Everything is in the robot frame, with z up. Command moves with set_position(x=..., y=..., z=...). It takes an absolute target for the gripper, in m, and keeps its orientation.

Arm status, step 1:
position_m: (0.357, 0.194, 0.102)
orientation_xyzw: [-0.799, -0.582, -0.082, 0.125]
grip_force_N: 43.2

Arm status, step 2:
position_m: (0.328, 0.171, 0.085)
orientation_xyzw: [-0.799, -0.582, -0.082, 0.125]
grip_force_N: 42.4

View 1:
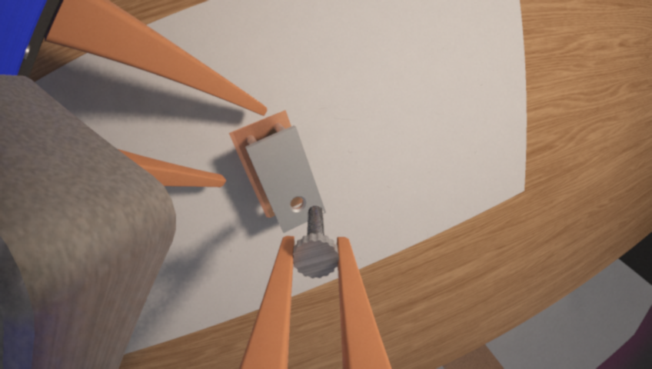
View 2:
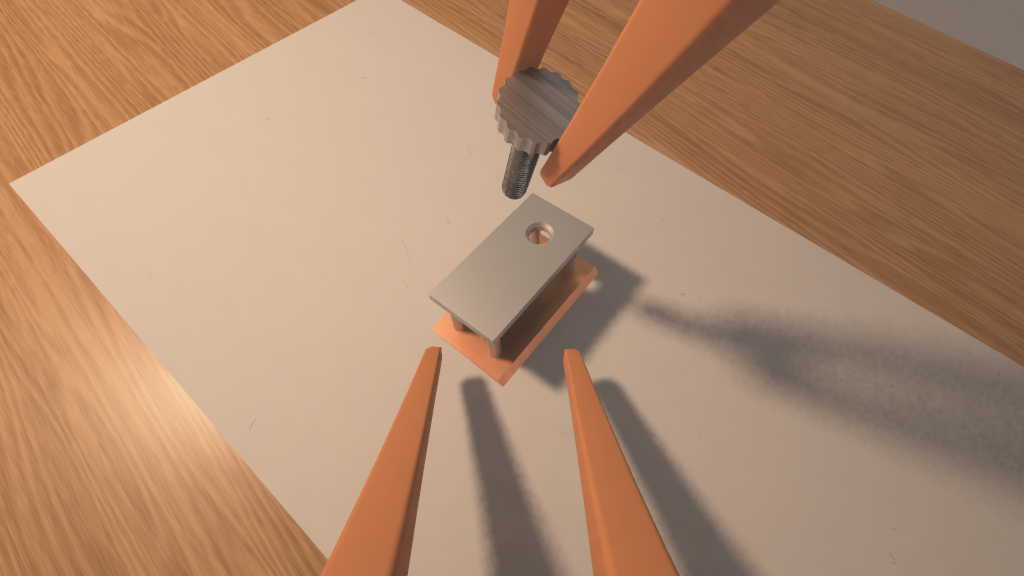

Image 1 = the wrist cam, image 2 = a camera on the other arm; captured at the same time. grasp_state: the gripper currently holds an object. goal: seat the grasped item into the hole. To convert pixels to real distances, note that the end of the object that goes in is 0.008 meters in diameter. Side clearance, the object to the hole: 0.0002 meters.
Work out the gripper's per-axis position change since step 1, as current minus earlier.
(-0.029, -0.023, -0.017)

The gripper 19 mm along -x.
set_position(x=0.309, y=0.171, z=0.085)
